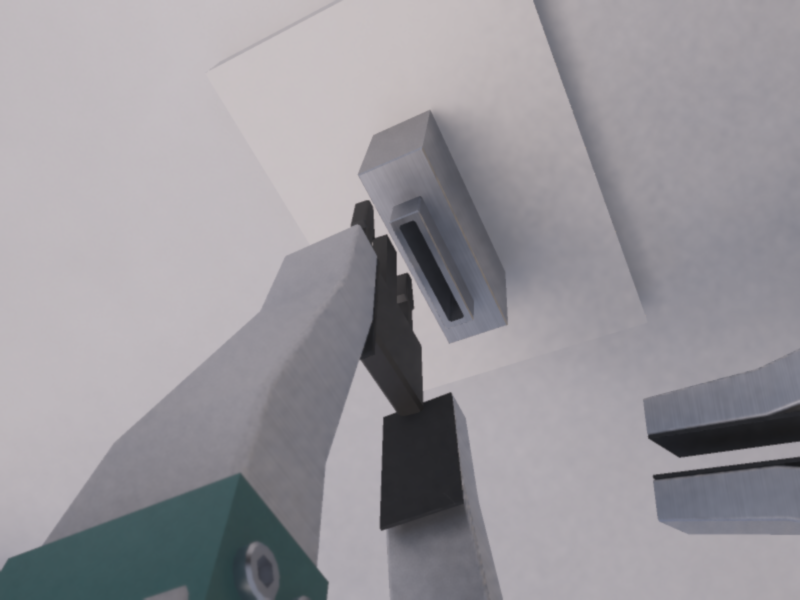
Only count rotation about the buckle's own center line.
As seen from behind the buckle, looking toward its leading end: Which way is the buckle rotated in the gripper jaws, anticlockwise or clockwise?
Clockwise
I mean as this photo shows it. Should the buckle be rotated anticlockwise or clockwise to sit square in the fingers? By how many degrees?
Anticlockwise, 4.2°
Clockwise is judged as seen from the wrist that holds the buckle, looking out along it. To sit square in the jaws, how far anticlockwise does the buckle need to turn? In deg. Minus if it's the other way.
4.2
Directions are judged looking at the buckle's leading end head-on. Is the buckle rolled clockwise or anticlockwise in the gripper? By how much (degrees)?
Anticlockwise, 4.2°
